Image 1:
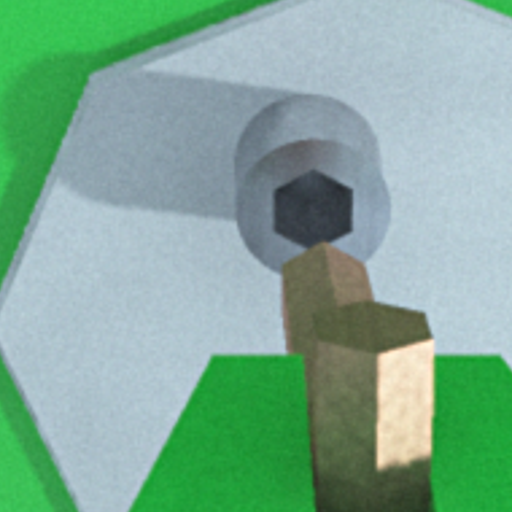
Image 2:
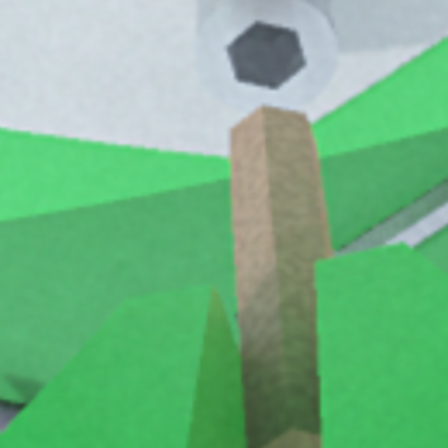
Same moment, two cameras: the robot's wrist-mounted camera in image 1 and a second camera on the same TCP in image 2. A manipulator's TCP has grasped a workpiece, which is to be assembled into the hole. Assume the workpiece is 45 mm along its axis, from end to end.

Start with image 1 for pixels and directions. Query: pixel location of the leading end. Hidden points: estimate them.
[322, 284]
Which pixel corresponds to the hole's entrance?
[313, 210]
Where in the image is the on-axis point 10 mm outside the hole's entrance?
[319, 259]
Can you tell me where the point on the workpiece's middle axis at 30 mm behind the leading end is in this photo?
[353, 449]
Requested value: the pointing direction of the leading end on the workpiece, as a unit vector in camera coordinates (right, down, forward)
[-0.02, -0.18, 0.98]
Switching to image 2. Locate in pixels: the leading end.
[272, 134]
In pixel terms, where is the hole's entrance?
[266, 56]
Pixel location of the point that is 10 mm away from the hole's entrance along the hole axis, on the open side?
[271, 108]
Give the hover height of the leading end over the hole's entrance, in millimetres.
14.5 mm
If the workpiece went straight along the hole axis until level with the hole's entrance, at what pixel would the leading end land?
[265, 55]
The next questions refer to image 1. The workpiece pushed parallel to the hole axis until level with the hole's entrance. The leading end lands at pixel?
[314, 211]
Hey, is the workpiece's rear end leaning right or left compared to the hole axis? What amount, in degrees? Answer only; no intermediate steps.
Right, 2 degrees
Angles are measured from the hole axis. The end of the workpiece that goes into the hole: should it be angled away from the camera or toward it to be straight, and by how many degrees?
Toward the camera, 5°
